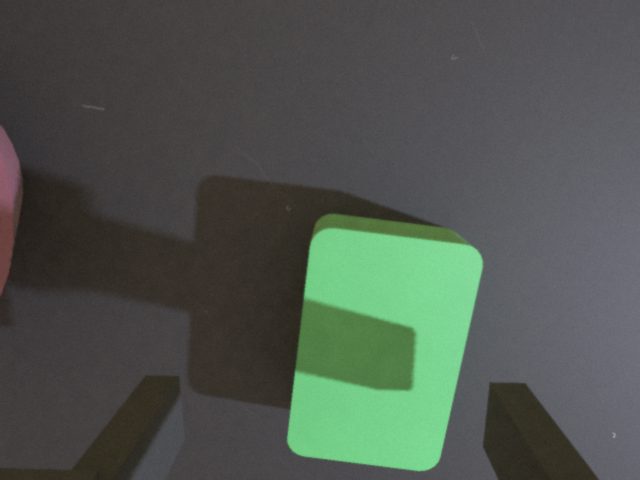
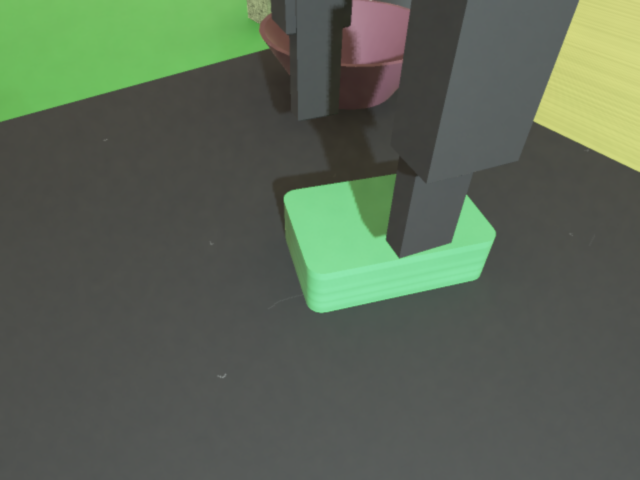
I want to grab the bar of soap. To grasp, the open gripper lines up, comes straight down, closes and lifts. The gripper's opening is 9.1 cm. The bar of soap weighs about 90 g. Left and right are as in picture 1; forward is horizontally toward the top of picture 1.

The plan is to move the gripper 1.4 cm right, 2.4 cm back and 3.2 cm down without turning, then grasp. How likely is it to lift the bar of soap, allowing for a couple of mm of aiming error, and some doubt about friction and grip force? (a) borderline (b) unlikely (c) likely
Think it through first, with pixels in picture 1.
Open fingertips: (251, 409) and (487, 414)
Their height above the table: 0.9 cm
Way in: clear.
The fingers overlap it by 1.6 cm from their tips.
Width at the pads: 5.5 cm
Once gripped, the pads press on it head-on.
Weight: about 90 g
Center of mass: (375, 340), 3.4 cm horizontally from the middle of where it's gripped
The pads can hold that.
Answer: c

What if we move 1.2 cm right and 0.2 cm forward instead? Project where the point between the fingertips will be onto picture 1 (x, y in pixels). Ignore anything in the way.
(373, 404)

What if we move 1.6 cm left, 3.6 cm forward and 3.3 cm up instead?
(255, 356)
